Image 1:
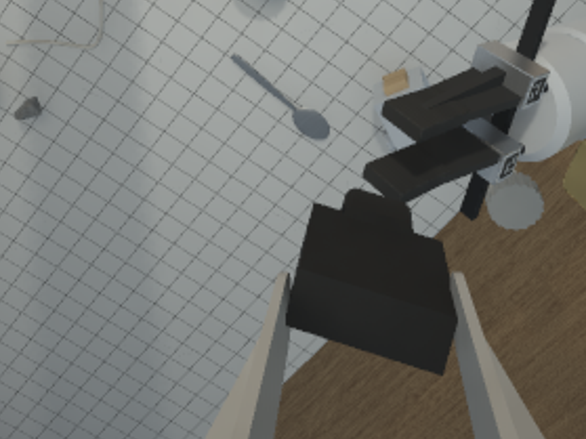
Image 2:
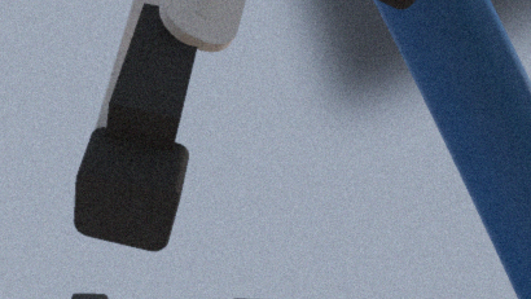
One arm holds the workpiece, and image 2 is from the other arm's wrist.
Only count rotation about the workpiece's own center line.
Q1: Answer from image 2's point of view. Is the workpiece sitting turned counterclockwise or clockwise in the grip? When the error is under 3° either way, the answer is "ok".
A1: counterclockwise
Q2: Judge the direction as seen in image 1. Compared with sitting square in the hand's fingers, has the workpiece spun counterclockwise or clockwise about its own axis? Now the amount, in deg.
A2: 17° clockwise
